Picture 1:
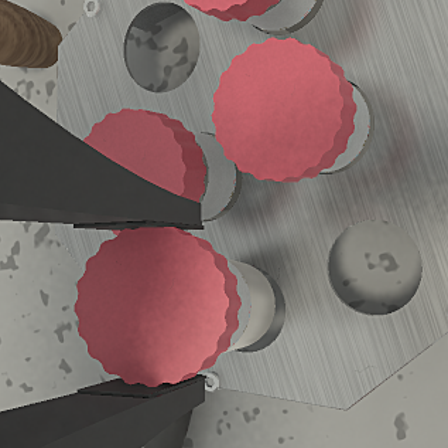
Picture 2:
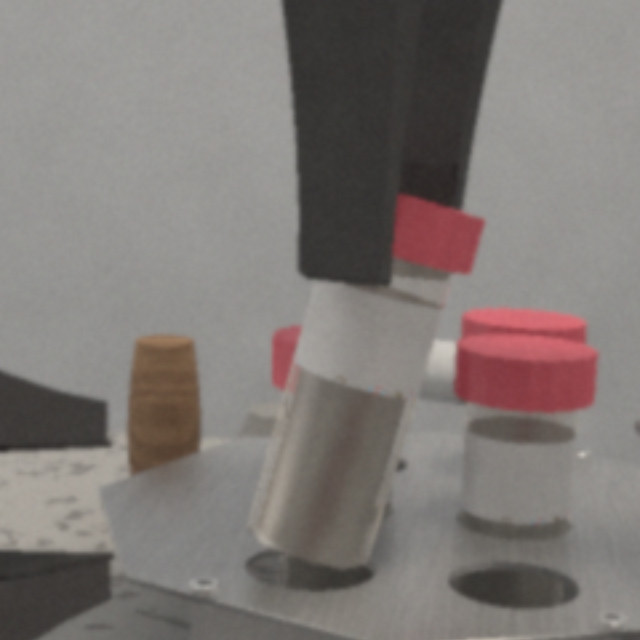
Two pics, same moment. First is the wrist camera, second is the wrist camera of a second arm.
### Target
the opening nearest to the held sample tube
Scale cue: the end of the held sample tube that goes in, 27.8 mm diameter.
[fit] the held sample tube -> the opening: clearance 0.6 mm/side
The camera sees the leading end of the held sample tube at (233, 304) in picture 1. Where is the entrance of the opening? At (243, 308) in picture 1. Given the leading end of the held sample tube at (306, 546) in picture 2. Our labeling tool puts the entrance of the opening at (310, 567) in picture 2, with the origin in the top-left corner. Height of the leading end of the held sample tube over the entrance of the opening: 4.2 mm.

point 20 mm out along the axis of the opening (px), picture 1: (217, 317)
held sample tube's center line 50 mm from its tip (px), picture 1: (188, 305)
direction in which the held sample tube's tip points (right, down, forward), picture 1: [0.21, 0.04, 0.98]
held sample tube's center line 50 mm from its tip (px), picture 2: (369, 328)
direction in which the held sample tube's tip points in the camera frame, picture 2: [-0.25, 0.94, 0.24]
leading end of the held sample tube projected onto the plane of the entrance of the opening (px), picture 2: (305, 563)
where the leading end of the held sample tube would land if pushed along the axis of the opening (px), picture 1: (238, 303)
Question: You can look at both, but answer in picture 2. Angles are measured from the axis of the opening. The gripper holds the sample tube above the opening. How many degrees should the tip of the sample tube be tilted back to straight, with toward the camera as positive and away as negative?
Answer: -2°
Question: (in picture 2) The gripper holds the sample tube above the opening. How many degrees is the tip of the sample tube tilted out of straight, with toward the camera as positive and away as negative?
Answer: +2°
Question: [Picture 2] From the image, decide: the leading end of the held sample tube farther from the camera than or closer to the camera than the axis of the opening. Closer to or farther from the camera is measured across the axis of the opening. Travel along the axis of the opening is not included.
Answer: farther
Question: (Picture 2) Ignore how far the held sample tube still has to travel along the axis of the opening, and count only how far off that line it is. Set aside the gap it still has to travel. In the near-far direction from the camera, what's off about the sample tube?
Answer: It's too far from the camera.
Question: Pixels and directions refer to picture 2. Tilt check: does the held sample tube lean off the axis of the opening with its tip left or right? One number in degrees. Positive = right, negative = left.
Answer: -14
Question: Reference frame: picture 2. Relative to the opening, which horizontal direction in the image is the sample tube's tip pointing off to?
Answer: Left
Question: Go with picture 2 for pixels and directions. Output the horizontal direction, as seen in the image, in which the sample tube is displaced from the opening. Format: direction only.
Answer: left
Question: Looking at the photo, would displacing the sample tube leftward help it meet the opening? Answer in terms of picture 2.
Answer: No
